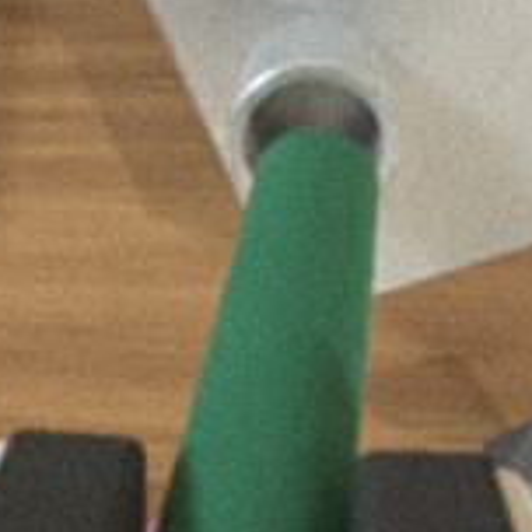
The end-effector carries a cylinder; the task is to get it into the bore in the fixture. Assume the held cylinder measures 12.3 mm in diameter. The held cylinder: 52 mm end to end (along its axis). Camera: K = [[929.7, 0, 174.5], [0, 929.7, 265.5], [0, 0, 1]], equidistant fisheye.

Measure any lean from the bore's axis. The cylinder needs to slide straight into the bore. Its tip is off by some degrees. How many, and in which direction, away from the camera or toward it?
10 degrees, toward the camera.

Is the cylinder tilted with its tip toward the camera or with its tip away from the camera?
It's tilted 10° with its tip toward the camera.

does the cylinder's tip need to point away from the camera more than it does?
yes

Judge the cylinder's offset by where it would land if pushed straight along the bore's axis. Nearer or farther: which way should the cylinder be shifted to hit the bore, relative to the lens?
Nearer

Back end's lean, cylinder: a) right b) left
b

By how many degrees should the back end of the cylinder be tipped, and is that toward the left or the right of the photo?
4°, toward the right.

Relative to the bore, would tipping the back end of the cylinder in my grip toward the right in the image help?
Yes
